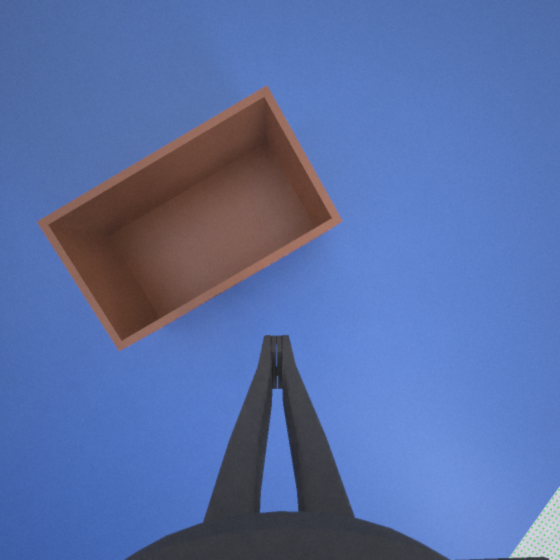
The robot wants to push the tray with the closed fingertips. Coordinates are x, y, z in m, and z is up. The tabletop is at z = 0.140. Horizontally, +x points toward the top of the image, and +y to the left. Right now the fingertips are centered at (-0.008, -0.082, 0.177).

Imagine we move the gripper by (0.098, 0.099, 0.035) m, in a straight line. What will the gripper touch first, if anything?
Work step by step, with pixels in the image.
Path of the gripper's tip: (276, 353) to (31, 146)
Height above the table: 0.037 m to 0.072 m
After 0.036 m, a finger hits the tray at (215, 294).
Answer: The tray
